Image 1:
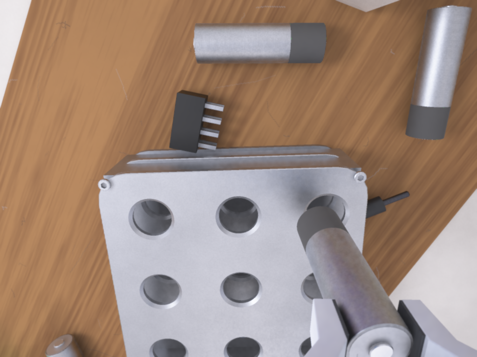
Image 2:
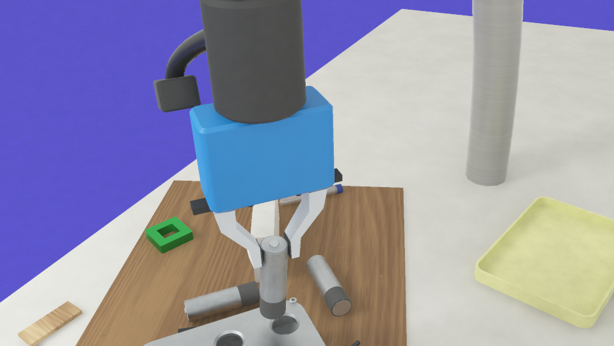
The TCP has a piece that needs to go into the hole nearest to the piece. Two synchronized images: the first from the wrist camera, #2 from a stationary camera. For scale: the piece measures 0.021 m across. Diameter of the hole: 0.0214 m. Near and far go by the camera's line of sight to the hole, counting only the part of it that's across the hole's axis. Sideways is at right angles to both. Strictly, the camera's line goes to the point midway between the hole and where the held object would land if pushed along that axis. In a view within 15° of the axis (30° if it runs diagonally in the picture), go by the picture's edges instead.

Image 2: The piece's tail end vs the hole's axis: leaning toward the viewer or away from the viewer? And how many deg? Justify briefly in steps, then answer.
If it were straight, the piece would be seen about 46° from end-on
It's seen about 42° from end-on
Its tail end leans 46 - 42 = 4° toward the viewer, so its tip points away from the viewer
Answer: Toward, 4°
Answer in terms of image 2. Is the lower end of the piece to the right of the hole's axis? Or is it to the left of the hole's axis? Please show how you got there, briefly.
Tip at [272, 309], hole at [284, 323]
Gap along the axis ≈ 16.1 mm
Pushed straight in, it lands at [274, 324]
Its miss has a component of 10.5 px to the left
Scale that way ≈ 1.22 px/mm
Offset = 10.5 / 1.22 = 8.6 mm
Answer: Left
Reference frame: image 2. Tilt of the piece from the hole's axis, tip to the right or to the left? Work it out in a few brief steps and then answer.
Tip at [272, 309]
50 mm back along its center line: [273, 264]
If it were straight, that would be at [268, 261]
The difference has a component of 5.4 px to the right
At about 1.32 px/mm, that's 5.4 / 1.32 = 4.1 mm
Its tail end leans asin(4.1 / 50) = 5° that way, so its tip points to the left
Answer: Left
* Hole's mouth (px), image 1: [326, 214]
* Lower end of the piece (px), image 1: [317, 224]
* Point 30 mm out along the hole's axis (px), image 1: [342, 243]
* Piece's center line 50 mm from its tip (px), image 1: [355, 300]
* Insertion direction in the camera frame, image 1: [0.00, -0.33, 0.94]
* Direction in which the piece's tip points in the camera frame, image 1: [-0.06, -0.41, 0.91]
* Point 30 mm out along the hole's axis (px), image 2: [282, 296]
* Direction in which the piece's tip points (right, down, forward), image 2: [-0.05, 0.82, 0.57]
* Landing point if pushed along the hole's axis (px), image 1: [311, 210]
